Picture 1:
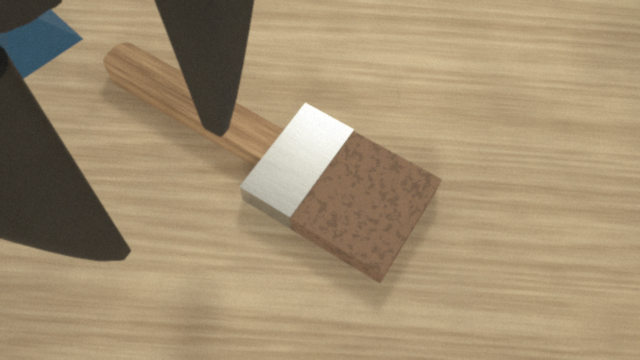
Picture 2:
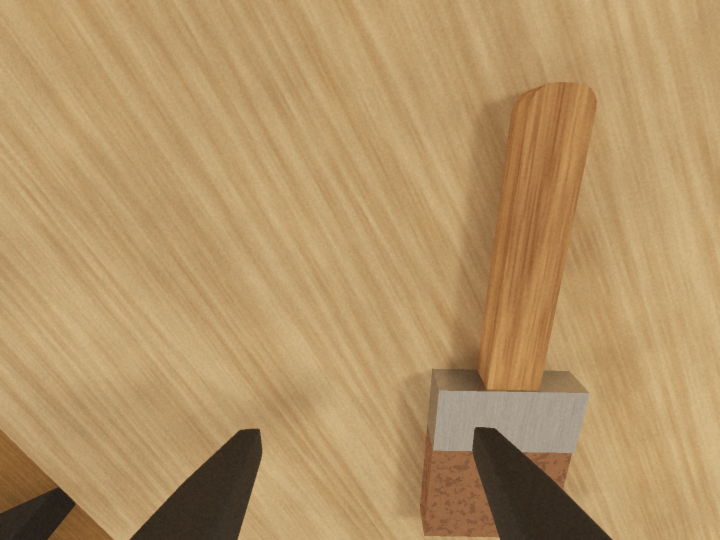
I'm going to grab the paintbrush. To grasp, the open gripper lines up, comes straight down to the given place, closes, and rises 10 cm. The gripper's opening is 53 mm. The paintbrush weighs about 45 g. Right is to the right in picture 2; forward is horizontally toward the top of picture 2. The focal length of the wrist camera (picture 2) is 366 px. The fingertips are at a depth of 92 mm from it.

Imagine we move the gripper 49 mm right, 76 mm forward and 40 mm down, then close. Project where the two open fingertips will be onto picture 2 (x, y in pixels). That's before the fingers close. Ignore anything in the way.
(444, 123) and (630, 120)

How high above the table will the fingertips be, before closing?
5 mm

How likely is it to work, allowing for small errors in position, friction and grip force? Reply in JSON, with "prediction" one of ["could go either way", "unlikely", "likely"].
{"prediction": "likely"}
